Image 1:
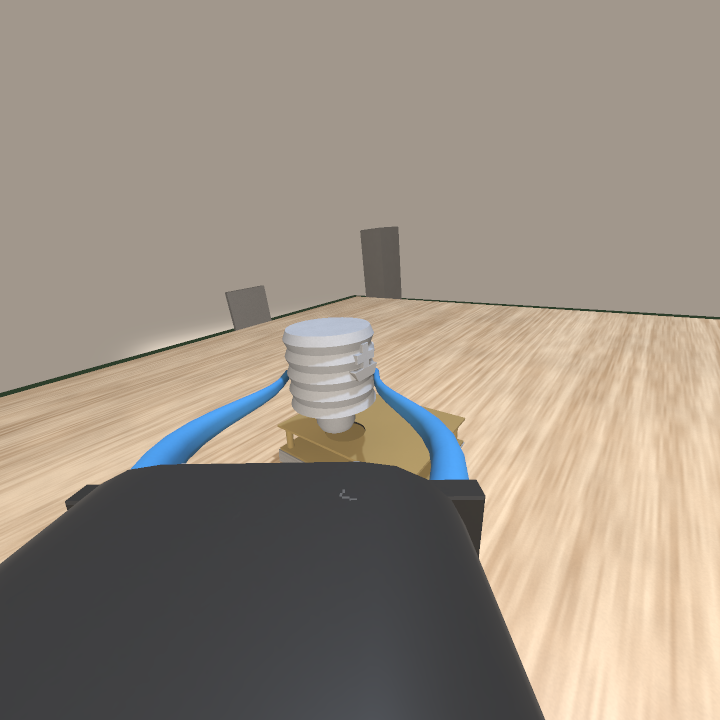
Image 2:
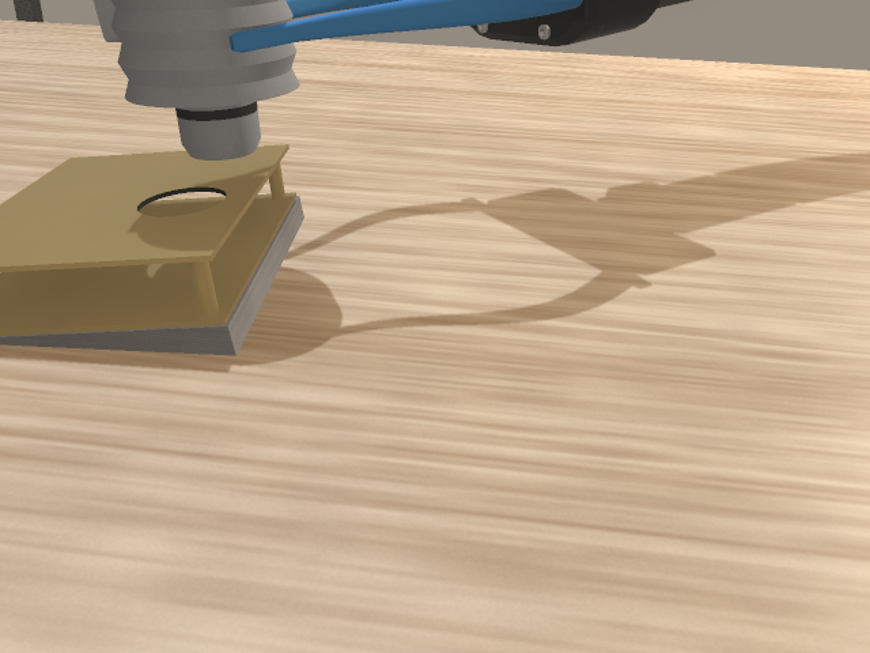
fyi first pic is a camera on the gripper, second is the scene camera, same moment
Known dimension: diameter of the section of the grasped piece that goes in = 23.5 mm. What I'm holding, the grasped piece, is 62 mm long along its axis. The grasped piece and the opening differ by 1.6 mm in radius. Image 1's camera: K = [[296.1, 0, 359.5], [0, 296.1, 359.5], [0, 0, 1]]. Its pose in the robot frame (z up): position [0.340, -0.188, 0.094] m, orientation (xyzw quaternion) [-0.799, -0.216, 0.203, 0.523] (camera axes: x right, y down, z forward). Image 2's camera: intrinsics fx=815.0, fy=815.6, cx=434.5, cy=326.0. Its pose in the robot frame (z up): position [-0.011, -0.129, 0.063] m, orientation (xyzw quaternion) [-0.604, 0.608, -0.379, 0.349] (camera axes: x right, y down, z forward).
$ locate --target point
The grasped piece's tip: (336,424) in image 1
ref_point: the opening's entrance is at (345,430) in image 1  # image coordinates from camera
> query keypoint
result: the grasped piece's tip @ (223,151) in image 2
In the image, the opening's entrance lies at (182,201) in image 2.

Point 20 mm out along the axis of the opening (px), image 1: (344,403)
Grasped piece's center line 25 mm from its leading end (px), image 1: (333,387)
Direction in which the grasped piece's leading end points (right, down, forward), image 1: [0.05, 0.94, 0.33]
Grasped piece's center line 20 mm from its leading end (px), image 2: (213,83)
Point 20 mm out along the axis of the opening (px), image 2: (167,136)
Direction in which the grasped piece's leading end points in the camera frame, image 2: [0.03, 0.89, 0.46]
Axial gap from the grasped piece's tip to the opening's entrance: 13.0 mm
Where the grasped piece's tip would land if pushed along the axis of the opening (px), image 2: (231,192)
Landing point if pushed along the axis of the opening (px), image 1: (337,442)

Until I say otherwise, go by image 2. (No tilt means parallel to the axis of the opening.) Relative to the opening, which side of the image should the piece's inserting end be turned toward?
Right

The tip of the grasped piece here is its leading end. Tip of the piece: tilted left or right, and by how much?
Left by 2.5°

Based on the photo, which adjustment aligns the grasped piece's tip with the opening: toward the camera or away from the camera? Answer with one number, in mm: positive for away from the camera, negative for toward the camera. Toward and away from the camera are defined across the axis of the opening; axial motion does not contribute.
-0.6

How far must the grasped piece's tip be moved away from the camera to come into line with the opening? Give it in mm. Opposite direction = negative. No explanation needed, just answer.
-0.6

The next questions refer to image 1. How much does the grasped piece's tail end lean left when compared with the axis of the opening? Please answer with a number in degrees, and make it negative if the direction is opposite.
+1.3

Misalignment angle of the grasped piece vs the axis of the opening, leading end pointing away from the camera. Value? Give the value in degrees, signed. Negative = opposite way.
+2.1

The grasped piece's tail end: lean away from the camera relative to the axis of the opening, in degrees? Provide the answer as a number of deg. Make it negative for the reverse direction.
-2.1
